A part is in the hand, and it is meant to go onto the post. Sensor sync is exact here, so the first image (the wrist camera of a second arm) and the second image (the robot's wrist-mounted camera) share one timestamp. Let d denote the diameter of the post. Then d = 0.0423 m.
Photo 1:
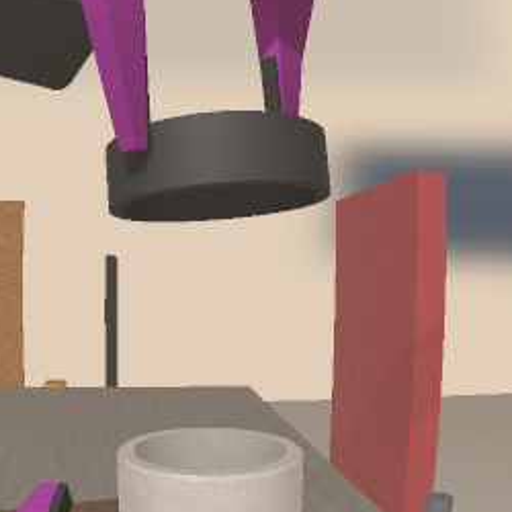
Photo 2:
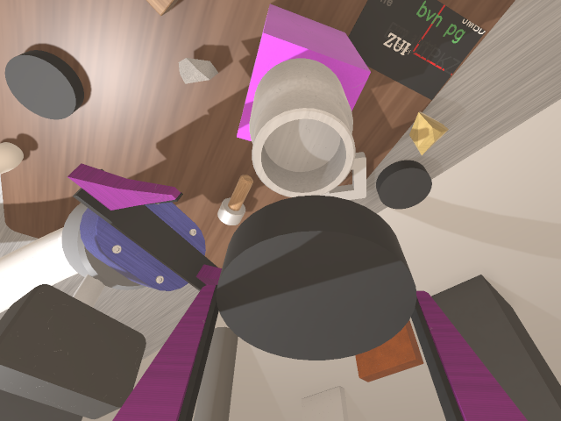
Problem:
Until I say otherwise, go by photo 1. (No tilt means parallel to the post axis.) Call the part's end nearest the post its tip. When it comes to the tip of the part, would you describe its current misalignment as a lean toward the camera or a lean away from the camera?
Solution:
Toward

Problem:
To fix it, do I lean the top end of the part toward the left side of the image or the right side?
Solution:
Right side

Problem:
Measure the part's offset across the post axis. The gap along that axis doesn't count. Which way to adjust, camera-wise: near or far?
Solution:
Far.

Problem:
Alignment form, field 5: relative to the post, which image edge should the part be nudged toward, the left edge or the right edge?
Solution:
Left edge

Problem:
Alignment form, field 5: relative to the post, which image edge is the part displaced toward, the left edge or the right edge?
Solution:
Right edge
